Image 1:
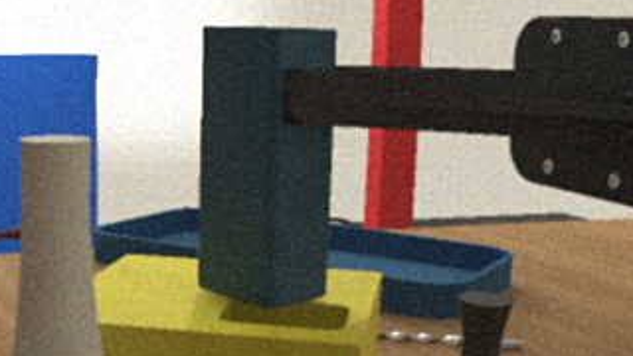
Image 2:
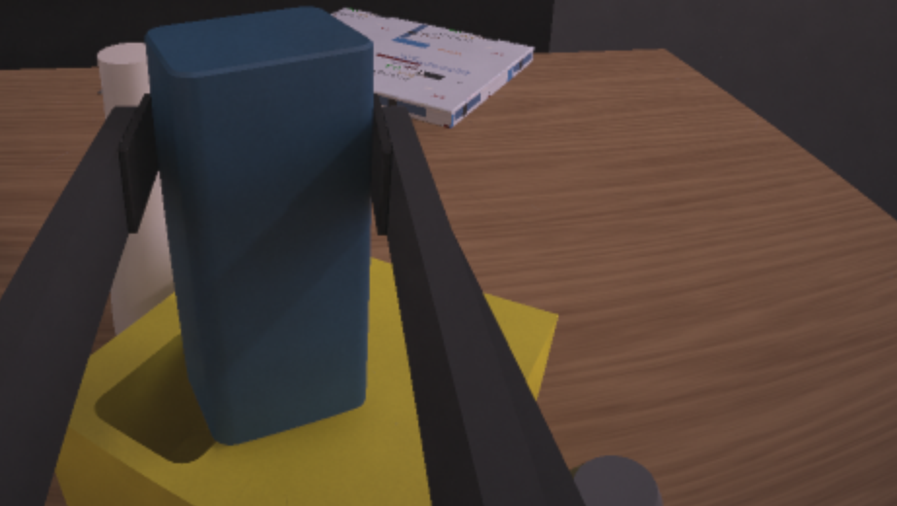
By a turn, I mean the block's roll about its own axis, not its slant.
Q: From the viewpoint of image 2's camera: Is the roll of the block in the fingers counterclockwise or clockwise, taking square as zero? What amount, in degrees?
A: counterclockwise, 22°
